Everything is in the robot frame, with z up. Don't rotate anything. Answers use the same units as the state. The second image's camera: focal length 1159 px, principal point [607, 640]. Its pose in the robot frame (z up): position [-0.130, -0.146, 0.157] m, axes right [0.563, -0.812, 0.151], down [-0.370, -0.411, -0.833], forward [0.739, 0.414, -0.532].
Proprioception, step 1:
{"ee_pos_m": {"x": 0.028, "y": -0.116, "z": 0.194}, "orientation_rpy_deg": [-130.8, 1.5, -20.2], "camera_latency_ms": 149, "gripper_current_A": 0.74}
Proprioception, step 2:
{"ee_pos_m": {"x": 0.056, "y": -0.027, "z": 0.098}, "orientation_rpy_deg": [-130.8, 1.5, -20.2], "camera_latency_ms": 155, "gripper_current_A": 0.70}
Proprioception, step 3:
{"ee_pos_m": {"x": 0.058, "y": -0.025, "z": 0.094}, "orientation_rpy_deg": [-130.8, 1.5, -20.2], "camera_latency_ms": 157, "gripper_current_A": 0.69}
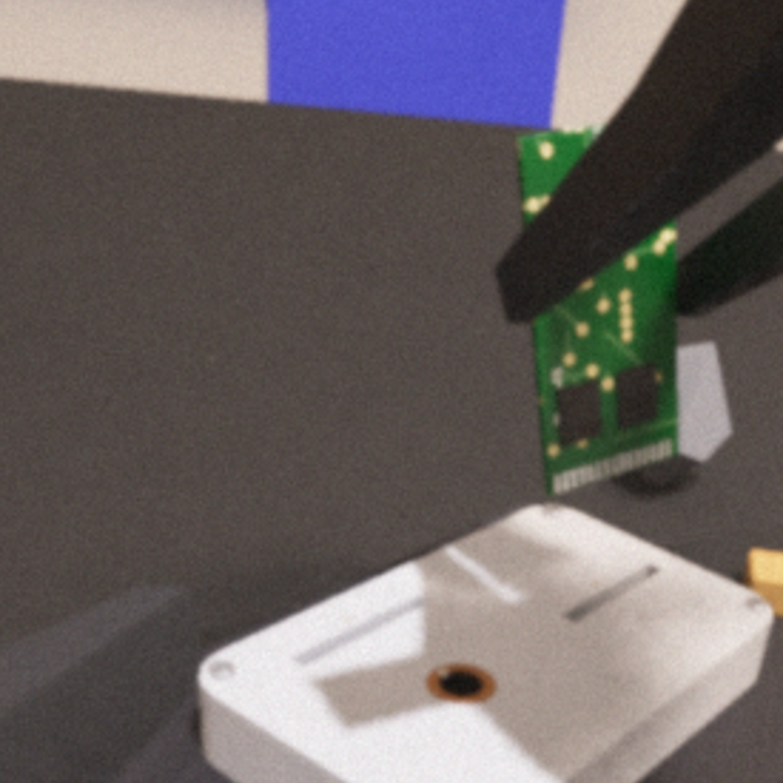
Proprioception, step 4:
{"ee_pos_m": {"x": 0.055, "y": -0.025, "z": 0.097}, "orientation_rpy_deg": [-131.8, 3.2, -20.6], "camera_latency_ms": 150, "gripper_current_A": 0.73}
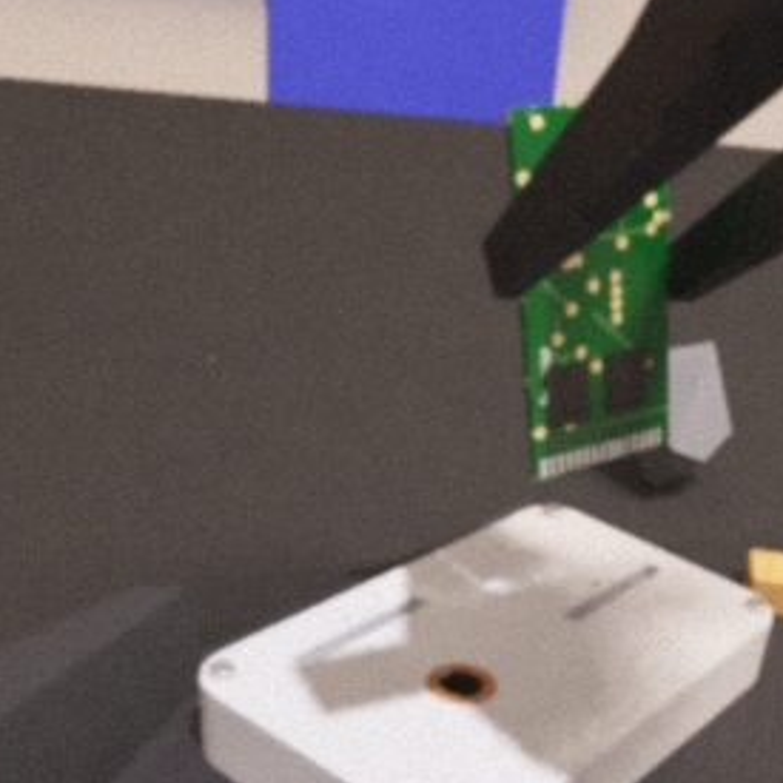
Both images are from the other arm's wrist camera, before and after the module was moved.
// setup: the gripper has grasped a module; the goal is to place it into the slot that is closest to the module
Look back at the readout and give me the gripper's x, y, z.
{"x": 0.055, "y": -0.025, "z": 0.097}

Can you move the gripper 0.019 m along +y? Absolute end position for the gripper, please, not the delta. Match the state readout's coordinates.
{"x": 0.055, "y": -0.006, "z": 0.097}

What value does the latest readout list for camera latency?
150 ms
